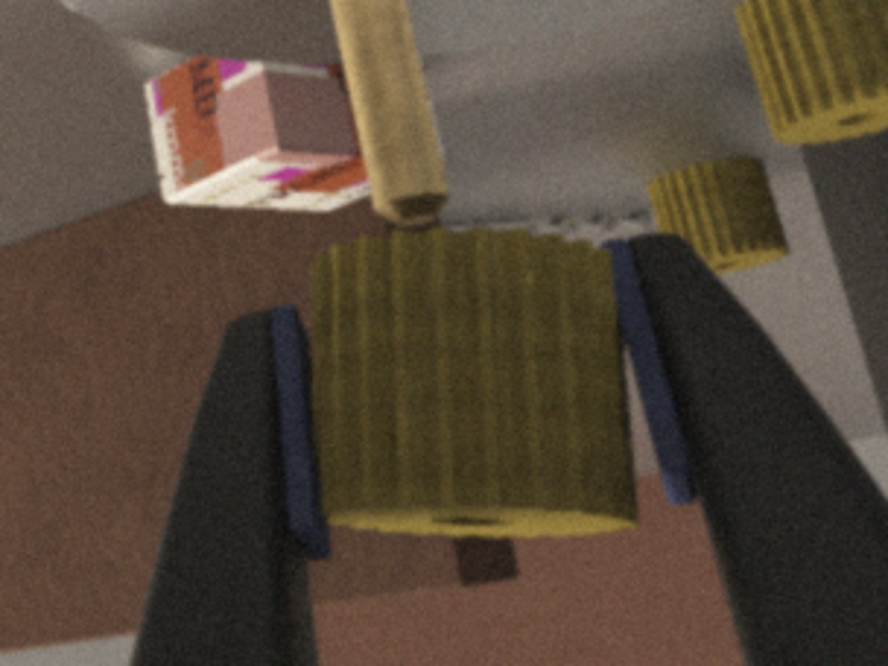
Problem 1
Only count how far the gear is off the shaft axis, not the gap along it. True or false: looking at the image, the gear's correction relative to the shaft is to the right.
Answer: False
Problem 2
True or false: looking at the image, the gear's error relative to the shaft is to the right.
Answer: True
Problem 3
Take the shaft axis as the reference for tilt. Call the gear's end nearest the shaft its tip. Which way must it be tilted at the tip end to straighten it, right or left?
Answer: left
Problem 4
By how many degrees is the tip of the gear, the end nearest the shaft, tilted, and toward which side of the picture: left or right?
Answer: 10° to the right
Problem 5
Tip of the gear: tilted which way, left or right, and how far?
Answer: 10° to the right
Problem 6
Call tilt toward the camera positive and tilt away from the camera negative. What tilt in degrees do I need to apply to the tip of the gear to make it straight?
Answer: +4°
